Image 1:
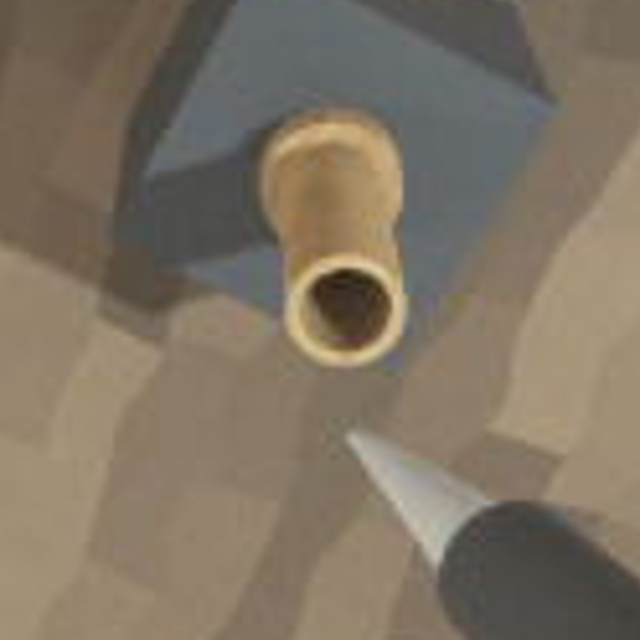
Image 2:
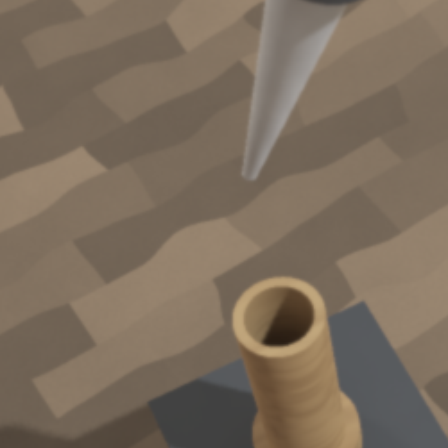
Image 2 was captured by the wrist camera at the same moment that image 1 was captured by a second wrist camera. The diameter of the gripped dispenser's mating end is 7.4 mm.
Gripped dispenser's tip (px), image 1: (357, 436)
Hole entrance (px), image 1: (346, 310)
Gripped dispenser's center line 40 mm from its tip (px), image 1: (558, 618)
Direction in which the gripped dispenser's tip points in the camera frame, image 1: [-0.27, -0.28, 0.92]
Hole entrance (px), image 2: (279, 316)
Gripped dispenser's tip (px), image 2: (249, 174)
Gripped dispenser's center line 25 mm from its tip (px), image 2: (301, 12)
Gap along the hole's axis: 27 mm
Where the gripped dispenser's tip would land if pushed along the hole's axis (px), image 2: (281, 309)
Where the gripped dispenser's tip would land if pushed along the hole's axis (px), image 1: (342, 302)
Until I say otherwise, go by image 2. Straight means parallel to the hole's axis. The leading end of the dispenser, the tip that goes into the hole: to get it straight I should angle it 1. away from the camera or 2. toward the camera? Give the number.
2
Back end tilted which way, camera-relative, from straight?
Toward the camera.
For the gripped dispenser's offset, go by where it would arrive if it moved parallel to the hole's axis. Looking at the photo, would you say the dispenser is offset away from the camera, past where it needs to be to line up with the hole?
Yes
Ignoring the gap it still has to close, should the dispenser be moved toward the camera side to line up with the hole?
Yes
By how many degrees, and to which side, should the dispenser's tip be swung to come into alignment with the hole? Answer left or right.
17 degrees, right
